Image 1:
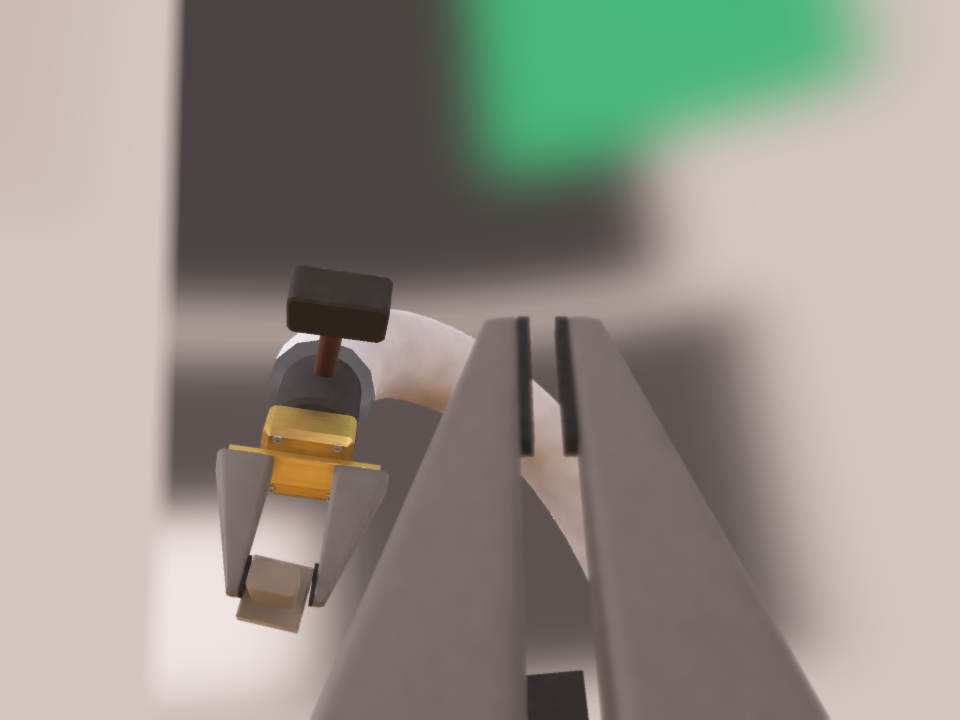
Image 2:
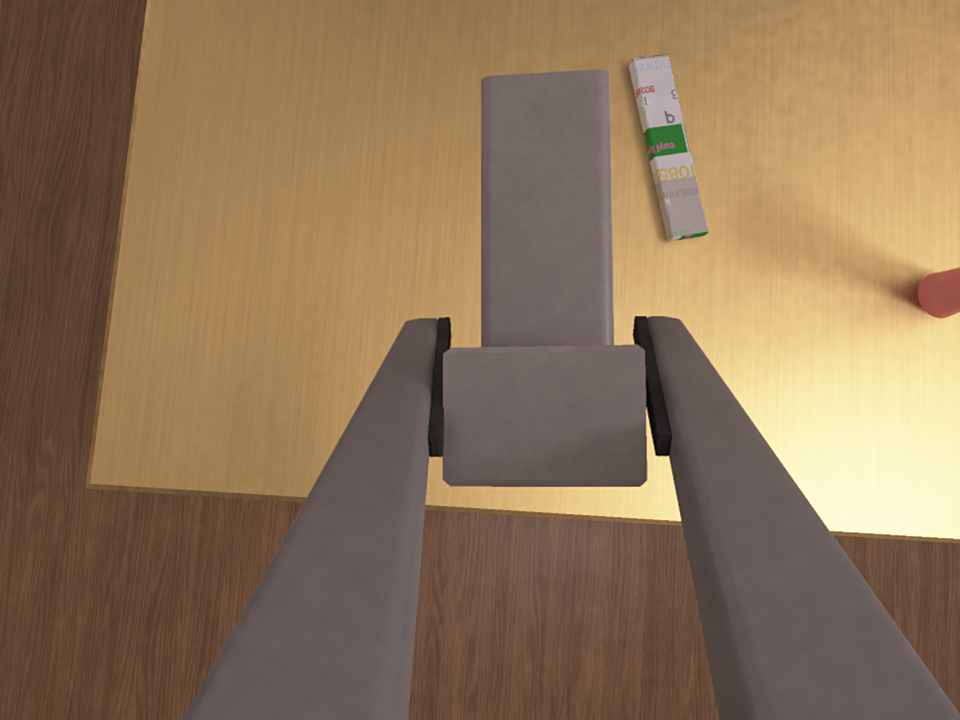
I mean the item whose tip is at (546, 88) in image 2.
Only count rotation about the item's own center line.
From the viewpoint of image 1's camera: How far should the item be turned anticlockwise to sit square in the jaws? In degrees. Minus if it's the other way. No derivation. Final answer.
+6
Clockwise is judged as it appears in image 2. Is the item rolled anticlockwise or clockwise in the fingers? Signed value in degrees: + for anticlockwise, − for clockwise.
+6
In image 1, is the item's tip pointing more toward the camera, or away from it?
Toward
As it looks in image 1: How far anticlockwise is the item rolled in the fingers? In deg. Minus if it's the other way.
-6
